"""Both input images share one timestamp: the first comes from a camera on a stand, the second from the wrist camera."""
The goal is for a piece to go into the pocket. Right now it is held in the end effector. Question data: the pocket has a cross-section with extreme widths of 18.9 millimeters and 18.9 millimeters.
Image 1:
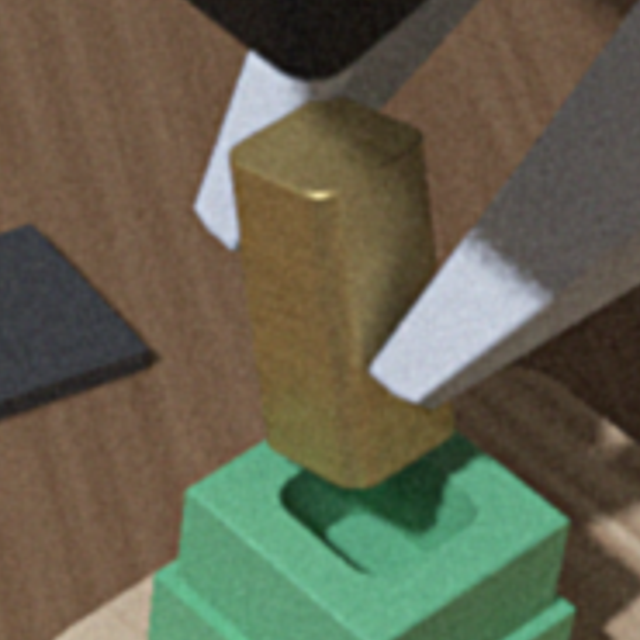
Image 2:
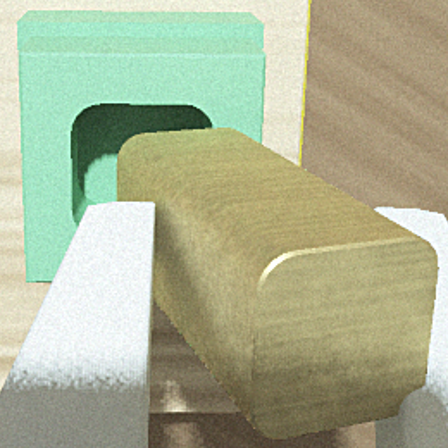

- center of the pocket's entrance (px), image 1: (377, 503)
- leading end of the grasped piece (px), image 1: (360, 435)
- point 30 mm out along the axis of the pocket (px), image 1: (405, 327)
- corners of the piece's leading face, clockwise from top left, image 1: (255, 443), (361, 377), (467, 428), (359, 497)
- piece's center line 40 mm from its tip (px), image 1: (324, 146)
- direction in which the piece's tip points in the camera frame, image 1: [0.19, 0.82, 0.54]
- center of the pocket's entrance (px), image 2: (142, 173)
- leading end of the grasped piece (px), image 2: (182, 197)
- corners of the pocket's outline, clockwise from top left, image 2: (70, 103), (214, 104), (210, 239), (72, 239)
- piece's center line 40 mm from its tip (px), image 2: (345, 338)
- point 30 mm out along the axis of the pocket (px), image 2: (147, 257)
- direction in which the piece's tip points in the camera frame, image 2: [-0.33, -0.28, 0.90]
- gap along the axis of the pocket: 6.7 mm
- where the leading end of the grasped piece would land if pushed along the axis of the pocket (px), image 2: (179, 181)
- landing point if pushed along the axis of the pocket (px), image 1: (354, 474)
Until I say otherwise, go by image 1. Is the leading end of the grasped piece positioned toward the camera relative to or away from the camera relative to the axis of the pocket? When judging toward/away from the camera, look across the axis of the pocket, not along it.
away
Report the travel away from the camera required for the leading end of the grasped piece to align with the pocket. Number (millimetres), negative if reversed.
-4.1
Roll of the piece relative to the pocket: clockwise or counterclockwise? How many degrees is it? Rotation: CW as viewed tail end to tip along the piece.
0 degrees
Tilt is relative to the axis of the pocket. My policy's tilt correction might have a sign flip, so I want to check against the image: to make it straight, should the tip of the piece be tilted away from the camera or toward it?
The tip should be tilted away from the camera.
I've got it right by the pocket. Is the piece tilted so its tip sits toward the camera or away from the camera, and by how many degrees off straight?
Tip toward the camera, 11°
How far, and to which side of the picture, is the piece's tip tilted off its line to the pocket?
13° to the right
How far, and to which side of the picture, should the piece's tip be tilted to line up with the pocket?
13° to the left
